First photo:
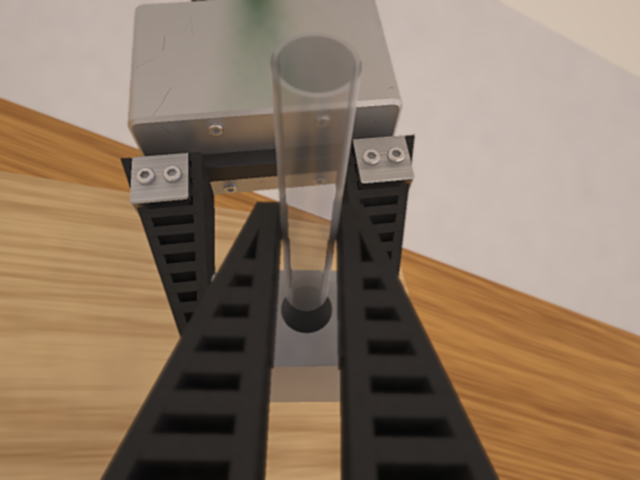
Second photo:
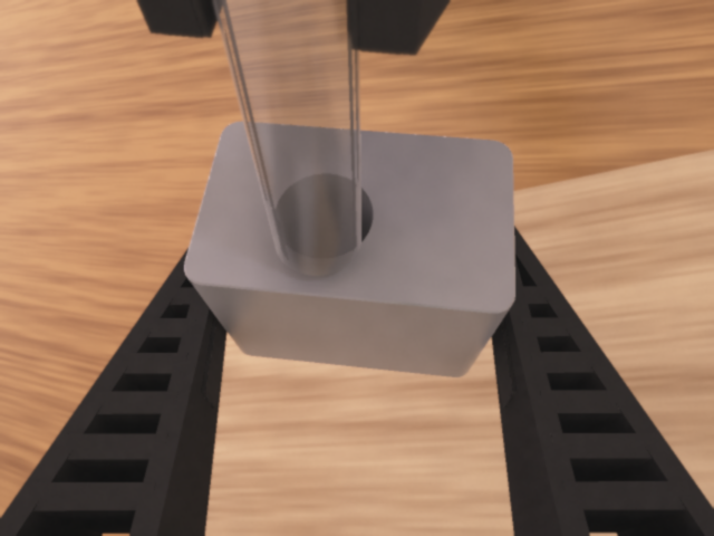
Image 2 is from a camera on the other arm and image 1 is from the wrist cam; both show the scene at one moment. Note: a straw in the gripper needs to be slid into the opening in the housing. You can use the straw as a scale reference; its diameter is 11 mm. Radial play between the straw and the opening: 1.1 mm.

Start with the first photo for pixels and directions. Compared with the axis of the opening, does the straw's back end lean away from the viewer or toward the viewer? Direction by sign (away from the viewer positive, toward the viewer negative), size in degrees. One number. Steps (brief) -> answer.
If it were straight, the straw would be seen about 28° from end-on
It's seen about 22° from end-on
Its back end leans 28 - 22 = 6° toward the viewer, so its leading end points away from the viewer
Final answer: -6
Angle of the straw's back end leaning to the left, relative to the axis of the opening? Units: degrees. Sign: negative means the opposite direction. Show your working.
Leading end at [306, 290]
50 mm back along its center line: [311, 177]
If it were straight, that would be at [309, 152]
The difference has a component of 2.6 px to the right
At about 5.98 px/mm, that's 2.6 / 5.98 = 0.4 mm
Its back end leans asin(0.4 / 50) = 0° that way
Final answer: 0
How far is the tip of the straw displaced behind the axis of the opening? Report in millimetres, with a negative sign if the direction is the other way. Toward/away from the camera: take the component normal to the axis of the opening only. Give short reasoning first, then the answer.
The first photo: leading end at [306, 290], opening at [306, 309]
The second photo: leading end at [318, 238], opening at [323, 214]
Let g be the gap along the axis, d the offset away from the first photo's camera, and s the offset to the right in the first photo
s ≈ -0.1 mm
In the first photo it looks 4.7 mm out along the axis: 0.43 g + 0.9 d = 4.7
In the second photo it looks -2.9 mm out along the axis: 0.53 g - 0.82 d + 0.24 s = -2.9
Solving: g = 1.5 mm, d = 4.5 mm
Final answer: 4.5
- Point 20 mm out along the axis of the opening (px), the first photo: [307, 269]
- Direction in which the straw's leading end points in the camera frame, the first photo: [-0.04, 0.46, 0.88]
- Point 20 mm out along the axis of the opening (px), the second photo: [308, 107]
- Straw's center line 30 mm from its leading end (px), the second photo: [289, 16]
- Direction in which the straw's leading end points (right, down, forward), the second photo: [0.01, 0.53, 0.85]
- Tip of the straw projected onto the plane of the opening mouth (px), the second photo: [319, 244]
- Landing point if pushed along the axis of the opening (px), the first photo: [306, 293]
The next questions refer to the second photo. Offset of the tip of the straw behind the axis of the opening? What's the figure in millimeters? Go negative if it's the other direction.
-4.3
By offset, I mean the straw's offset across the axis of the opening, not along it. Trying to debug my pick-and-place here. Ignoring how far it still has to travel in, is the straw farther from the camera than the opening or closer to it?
Closer
